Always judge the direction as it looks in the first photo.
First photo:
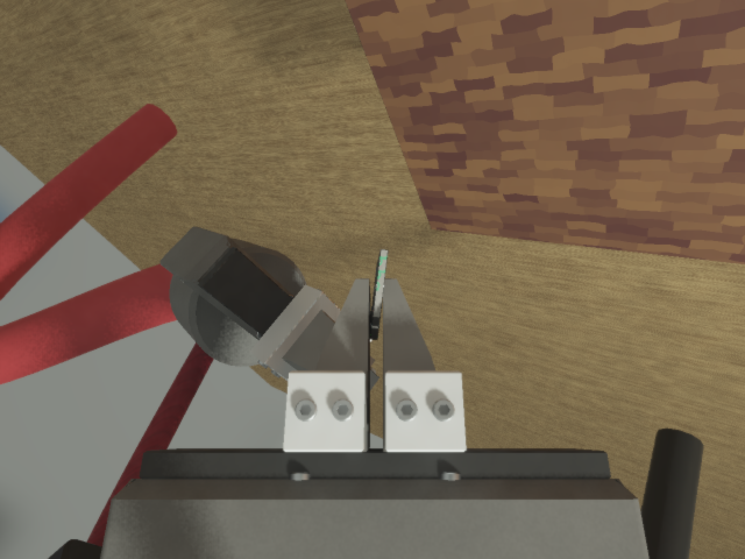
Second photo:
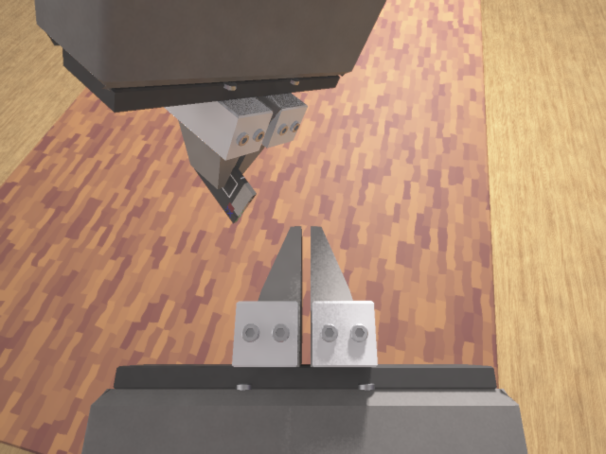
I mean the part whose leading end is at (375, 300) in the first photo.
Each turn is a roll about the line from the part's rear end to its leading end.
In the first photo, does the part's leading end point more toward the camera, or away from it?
away

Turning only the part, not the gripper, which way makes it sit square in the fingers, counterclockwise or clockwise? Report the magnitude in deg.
7 degrees counterclockwise
